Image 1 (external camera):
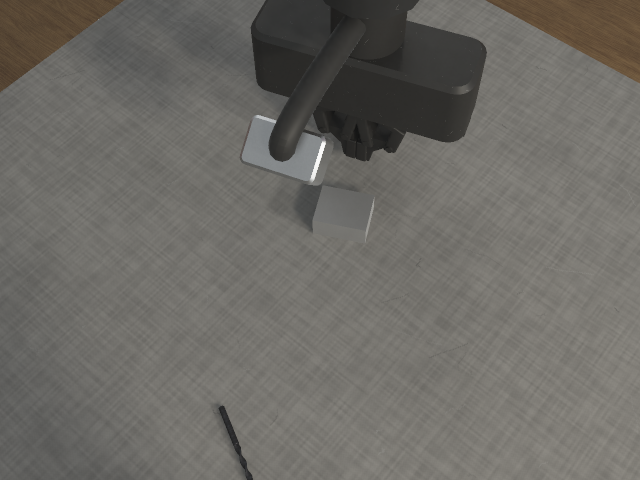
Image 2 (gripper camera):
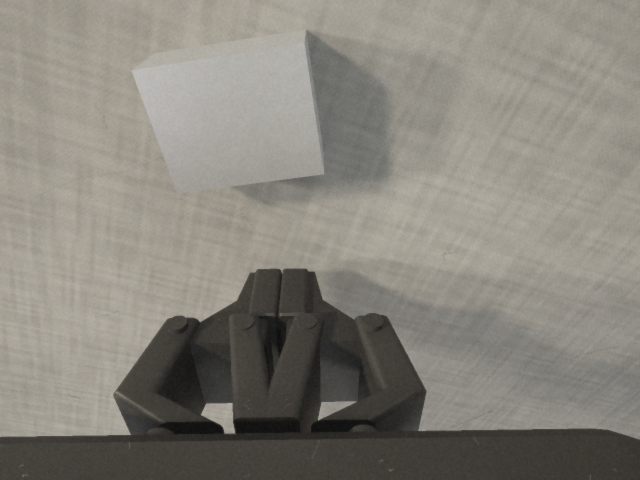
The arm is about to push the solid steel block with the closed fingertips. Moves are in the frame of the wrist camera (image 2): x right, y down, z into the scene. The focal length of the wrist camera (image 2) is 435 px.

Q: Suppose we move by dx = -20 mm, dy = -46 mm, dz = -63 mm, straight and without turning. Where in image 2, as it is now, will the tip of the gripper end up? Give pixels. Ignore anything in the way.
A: (105, 37)

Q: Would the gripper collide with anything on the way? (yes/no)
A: no

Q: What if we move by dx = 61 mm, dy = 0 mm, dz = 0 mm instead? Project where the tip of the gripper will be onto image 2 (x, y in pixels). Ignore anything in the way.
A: (500, 302)

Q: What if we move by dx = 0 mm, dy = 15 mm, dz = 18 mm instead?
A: (289, 341)
